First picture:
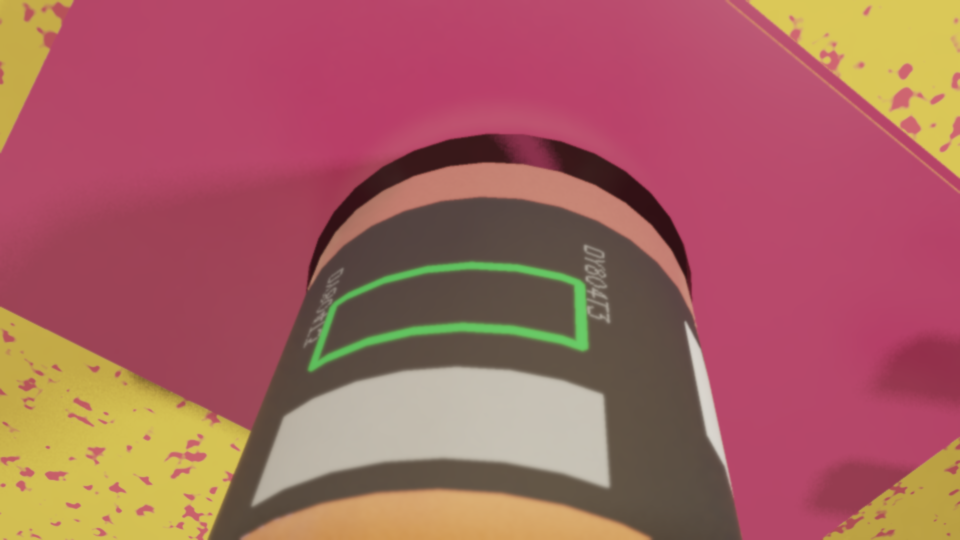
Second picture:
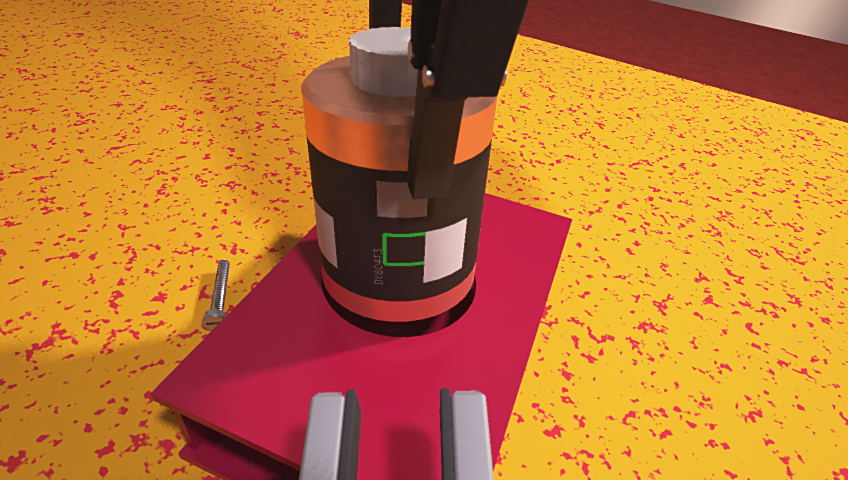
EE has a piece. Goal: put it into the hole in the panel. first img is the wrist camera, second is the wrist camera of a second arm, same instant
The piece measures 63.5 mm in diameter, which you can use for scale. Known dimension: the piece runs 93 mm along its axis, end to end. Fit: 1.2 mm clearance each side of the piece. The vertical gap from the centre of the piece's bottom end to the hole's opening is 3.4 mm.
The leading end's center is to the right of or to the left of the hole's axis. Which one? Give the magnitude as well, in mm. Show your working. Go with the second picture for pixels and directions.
Leading end at (398, 270), hole at (399, 276)
Gap along the axis ≈ 3.4 mm
Pushed straight in, it lands at (398, 276)
Its miss has a component of 1.4 px to the left
Scale that way ≈ 2.35 px/mm
Offset = 1.4 / 2.35 = 0.6 mm
=> 0.6 mm left
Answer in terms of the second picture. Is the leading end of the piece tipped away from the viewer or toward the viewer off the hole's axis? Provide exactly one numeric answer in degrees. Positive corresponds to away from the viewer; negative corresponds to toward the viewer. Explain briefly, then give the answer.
Leading end at (398, 270)
50 mm back along its center line: (399, 164)
If it were straight, that would be at (406, 169)
The difference has a component of 4.4 px away from the viewer
At about 1.48 px/mm, that's 4.4 / 1.48 = 3.0 mm
Its rear end leans asin(3.0 / 50) = 3° that way, so its leading end points toward the viewer
=> -3
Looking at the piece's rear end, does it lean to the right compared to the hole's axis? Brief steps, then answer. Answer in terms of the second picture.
Leading end at (398, 270)
50 mm back along its center line: (399, 164)
If it were straight, that would be at (406, 169)
The difference has a component of 7.4 px to the left
At about 2.79 px/mm, that's 7.4 / 2.79 = 2.7 mm
Its rear end leans asin(2.7 / 50) = 3° that way, so its leading end points to the right
=> No
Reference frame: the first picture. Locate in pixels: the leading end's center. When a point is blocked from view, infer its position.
(499, 326)
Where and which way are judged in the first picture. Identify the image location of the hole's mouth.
(498, 311)
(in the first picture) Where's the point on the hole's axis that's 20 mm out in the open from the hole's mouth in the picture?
(501, 386)
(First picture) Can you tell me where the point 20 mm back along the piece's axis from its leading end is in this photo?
(491, 407)
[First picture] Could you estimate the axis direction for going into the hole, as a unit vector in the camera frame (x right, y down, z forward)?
[0.00, -0.53, 0.85]
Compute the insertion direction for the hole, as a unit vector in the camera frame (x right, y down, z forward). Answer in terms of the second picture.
[-0.09, 0.75, 0.65]
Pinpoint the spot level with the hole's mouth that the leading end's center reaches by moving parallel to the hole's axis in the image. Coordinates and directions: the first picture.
(498, 314)
